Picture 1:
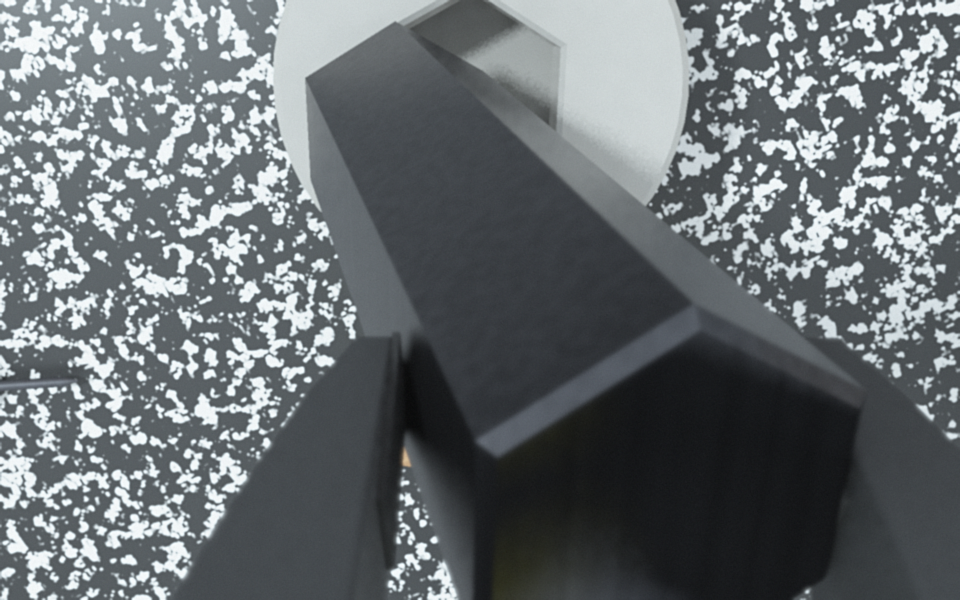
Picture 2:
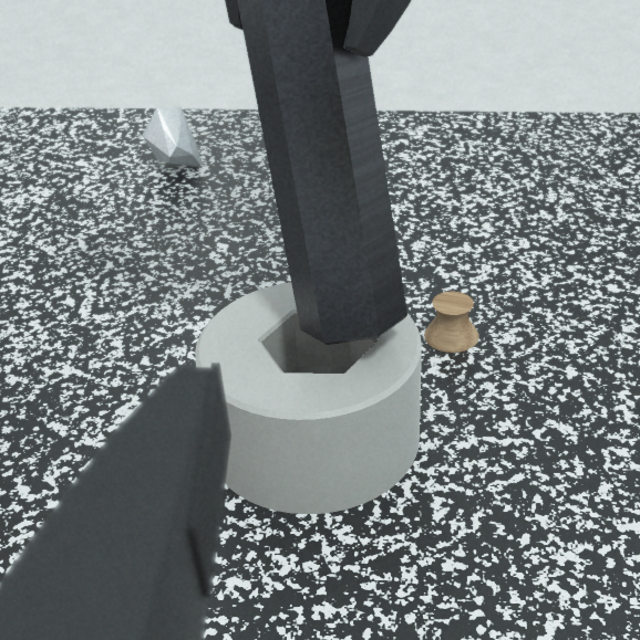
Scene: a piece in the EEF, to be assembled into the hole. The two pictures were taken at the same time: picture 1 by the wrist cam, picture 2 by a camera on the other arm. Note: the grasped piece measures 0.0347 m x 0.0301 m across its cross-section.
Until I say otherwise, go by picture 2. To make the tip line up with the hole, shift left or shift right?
Left
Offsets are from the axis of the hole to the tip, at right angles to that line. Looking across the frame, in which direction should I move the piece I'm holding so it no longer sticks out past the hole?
To the left.
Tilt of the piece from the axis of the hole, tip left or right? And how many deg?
Right, 7°
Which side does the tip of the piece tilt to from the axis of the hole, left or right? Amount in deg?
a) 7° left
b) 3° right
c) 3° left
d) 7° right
d
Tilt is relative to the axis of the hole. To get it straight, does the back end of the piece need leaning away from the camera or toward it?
Toward the camera
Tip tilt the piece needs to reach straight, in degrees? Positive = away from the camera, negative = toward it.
+17°
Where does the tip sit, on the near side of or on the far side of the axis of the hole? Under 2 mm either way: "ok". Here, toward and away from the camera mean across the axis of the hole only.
Near side
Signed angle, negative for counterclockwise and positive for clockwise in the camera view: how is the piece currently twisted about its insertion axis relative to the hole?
-2°
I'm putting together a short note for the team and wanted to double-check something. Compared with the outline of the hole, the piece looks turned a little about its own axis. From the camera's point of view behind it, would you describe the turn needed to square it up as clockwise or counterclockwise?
Clockwise
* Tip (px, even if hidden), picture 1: (395, 123)
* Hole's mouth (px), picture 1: (466, 98)
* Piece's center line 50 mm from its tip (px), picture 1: (467, 226)
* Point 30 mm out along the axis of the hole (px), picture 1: (462, 111)
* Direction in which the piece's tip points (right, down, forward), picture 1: [-0.26, -0.42, 0.87]
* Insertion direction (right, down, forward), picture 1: [0.01, -0.26, 0.97]
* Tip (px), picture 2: (354, 326)
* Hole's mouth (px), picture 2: (317, 340)
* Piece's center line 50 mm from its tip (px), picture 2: (328, 173)
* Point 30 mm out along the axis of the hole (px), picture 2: (313, 263)
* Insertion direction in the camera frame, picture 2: [0.02, 0.80, 0.60]
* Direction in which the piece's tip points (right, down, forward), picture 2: [0.16, 0.93, 0.34]
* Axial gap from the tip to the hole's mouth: 8 mm
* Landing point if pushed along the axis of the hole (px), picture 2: (354, 345)
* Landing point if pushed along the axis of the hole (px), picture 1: (399, 119)
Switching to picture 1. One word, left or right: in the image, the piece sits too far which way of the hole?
left
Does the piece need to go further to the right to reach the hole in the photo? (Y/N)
Y
